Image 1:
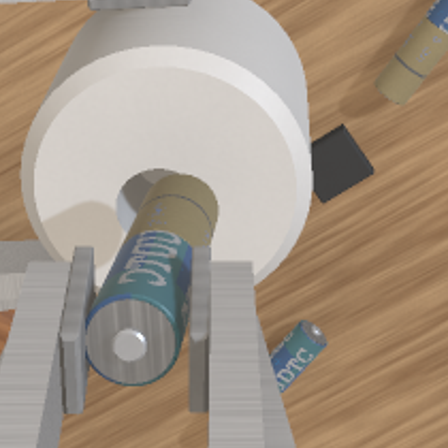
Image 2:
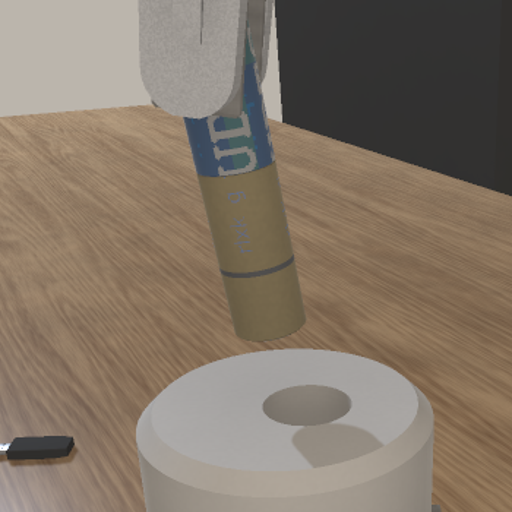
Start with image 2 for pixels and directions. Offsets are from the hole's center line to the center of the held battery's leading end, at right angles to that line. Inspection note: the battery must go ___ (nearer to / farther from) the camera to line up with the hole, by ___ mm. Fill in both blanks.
Nearer to, 4.7 mm
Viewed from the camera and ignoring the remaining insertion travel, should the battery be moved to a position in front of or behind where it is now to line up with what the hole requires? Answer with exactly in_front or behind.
in_front
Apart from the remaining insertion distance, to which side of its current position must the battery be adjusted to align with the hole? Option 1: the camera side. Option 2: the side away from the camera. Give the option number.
1
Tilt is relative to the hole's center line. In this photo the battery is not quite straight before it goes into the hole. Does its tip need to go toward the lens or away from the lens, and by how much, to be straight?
Toward the lens, 2°
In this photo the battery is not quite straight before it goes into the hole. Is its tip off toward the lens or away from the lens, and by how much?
Away from the lens, 2°
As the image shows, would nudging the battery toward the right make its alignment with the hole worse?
No
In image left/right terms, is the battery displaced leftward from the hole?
Yes
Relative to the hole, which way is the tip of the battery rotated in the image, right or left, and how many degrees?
Right, 8 degrees
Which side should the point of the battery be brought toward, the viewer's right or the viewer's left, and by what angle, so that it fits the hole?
The viewer's left, 8°
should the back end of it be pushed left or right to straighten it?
right
